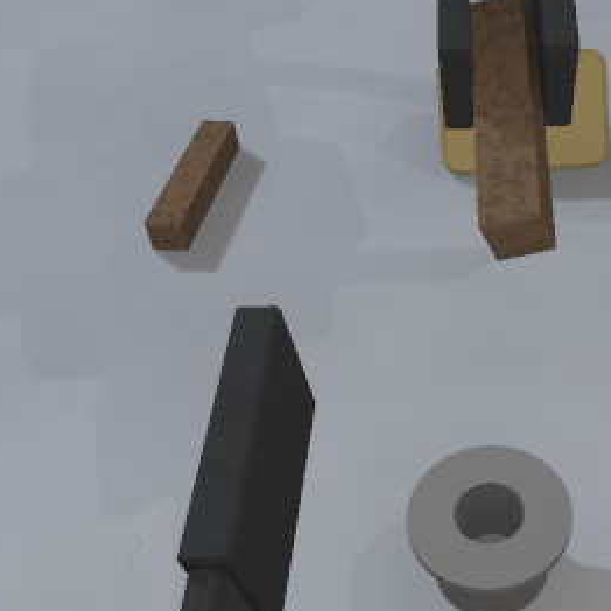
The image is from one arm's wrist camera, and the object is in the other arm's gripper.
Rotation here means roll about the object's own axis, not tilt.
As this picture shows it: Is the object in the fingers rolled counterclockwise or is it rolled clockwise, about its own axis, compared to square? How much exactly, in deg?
counterclockwise, 17°
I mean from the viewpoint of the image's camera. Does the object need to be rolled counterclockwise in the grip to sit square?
no
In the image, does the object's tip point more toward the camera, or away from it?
toward
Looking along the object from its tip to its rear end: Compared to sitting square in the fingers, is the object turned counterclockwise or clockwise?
counterclockwise
